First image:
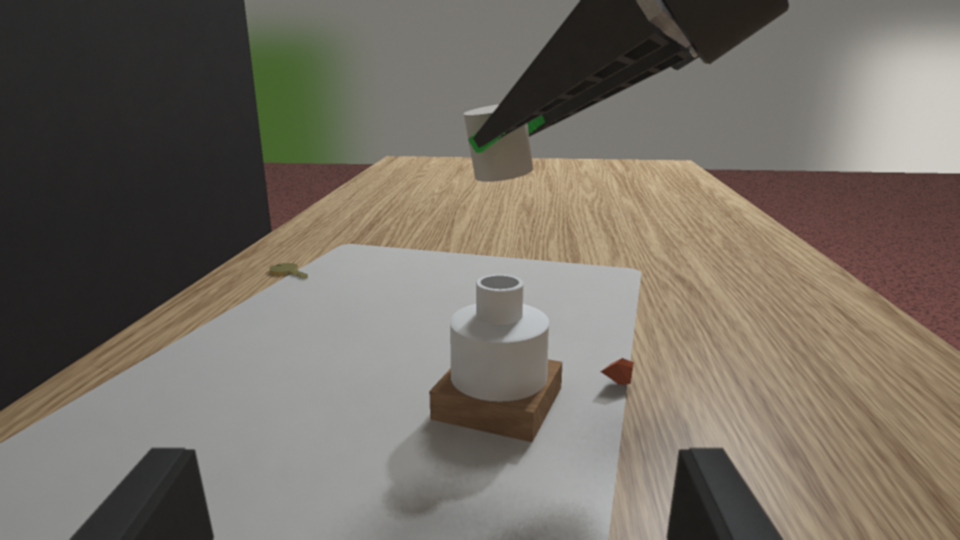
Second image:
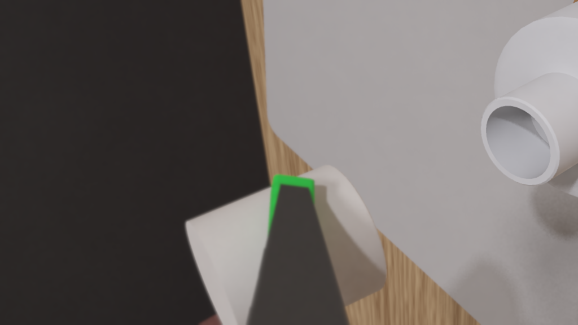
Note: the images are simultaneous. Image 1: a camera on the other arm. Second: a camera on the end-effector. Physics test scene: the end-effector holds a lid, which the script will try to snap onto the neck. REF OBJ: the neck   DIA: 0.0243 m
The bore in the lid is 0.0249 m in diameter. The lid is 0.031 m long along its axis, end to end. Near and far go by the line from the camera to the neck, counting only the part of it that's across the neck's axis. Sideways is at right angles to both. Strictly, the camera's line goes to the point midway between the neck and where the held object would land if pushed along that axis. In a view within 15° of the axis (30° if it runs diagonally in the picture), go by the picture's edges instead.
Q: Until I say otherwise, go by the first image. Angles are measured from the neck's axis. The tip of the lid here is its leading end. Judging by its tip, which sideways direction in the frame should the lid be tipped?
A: Left

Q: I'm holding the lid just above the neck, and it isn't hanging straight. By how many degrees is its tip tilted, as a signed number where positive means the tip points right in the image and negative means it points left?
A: 9.4°

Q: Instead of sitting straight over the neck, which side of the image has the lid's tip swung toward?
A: Right

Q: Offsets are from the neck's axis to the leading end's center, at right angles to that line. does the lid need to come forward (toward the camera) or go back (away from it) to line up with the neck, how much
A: forward, 4 mm

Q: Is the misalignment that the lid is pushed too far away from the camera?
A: Yes

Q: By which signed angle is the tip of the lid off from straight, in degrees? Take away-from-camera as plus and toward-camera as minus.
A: +1.9°

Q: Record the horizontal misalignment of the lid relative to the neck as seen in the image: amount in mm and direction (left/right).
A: 2 mm right

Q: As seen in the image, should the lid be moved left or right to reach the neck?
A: Left
